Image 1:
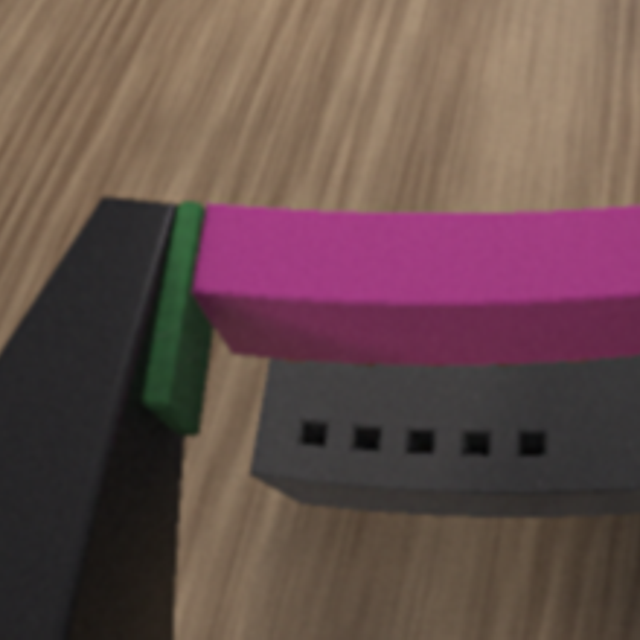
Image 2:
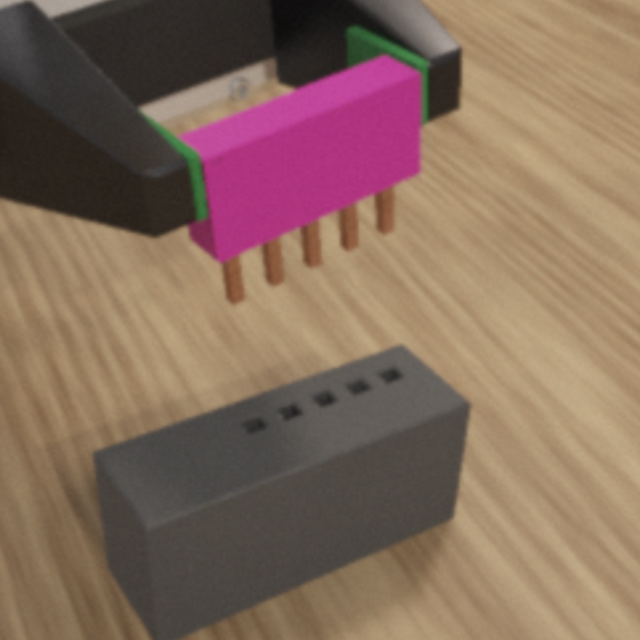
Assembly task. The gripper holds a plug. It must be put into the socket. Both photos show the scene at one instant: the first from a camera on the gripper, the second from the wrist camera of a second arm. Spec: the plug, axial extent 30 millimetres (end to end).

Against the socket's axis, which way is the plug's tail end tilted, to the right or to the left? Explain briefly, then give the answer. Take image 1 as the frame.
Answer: Leading end at [436, 357]
30 mm back along its center line: [436, 257]
If it were straight, that would be at [397, 257]
The difference has a component of 38.6 px to the right
At about 11.77 px/mm, that's 38.6 / 11.77 = 3.3 mm
Its tail end leans asin(3.3 / 30) = 6° that way, so its leading end points to the left
Final answer: right

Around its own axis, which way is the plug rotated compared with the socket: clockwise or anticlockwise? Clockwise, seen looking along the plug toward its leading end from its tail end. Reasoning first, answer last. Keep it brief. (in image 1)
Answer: Across its leading end, its midline runs from [284, 351] to [588, 351]
Matched to the socket, that would run from [285, 343] to [588, 360]
So it's rolled about 4° anticlockwise
Final answer: anticlockwise

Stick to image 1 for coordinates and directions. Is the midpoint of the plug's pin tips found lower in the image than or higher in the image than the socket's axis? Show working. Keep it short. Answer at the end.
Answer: Leading end at [436, 357], socket at [421, 441]
Gap along the axis ≈ 34.6 mm
Pushed straight in, it lands at [462, 421]
Its miss has a component of 19.4 px toward the top of the picture
Scale that way ≈ 6.1 px/mm
Offset = 19.4 / 6.1 = 3.2 mm
Final answer: higher

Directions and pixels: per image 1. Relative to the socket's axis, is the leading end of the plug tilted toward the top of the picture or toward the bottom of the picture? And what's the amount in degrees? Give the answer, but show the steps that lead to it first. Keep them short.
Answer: Leading end at [436, 357]
30 mm back along its center line: [436, 257]
If it were straight, that would be at [397, 257]
The difference has a component of 1.0 px toward the bottom of the picture
At about 10.25 px/mm, that's 1.0 / 10.25 = 0.1 mm
Its tail end leans asin(0.1 / 30) = 0° that way
Final answer: 0°
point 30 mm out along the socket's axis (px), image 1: [389, 393]
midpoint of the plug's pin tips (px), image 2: [312, 263]
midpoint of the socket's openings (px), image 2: [323, 397]
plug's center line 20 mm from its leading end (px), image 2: [304, 162]
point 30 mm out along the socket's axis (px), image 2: [329, 268]
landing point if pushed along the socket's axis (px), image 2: [308, 416]
